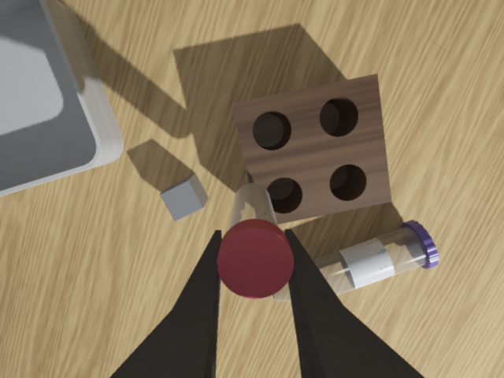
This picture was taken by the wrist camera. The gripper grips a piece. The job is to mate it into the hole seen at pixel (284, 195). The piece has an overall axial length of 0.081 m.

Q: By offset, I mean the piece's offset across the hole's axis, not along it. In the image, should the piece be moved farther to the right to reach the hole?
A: Yes
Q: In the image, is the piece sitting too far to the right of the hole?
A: No
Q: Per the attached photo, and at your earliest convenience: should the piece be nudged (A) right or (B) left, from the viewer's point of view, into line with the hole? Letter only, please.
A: A
